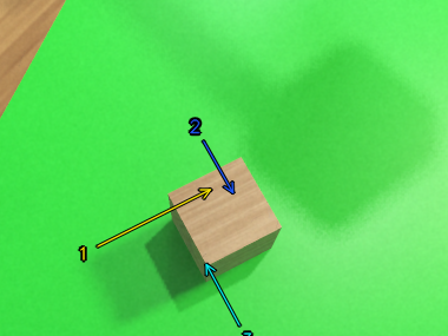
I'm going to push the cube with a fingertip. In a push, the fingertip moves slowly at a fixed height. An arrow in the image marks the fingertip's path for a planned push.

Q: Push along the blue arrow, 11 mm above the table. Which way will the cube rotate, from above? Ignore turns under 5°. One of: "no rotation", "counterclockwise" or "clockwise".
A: clockwise
